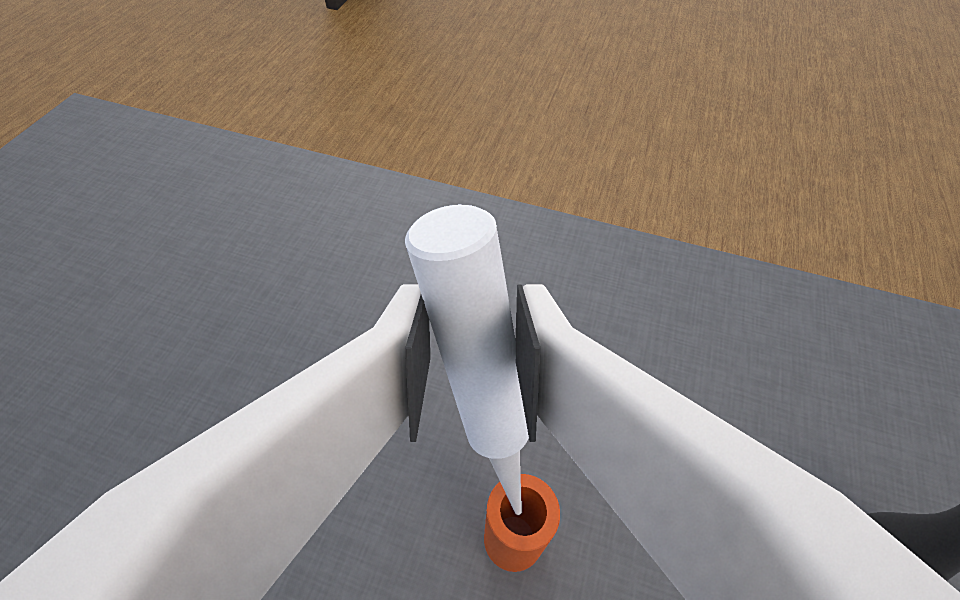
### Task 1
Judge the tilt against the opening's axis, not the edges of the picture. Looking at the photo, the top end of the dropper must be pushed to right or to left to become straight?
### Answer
right
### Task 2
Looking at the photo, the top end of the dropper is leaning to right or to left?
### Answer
left
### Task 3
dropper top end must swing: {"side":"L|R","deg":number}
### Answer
{"side":"R","deg":10}
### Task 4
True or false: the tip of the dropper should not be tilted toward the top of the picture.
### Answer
False
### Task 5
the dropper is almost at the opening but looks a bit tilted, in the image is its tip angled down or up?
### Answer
its tip is angled down.
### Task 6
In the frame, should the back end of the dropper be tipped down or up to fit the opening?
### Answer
down
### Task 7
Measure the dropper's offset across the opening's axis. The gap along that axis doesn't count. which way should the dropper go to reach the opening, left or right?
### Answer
right
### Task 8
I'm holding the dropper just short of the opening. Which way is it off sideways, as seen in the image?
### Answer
Left.
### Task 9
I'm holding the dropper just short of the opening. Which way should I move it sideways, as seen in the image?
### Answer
Right.
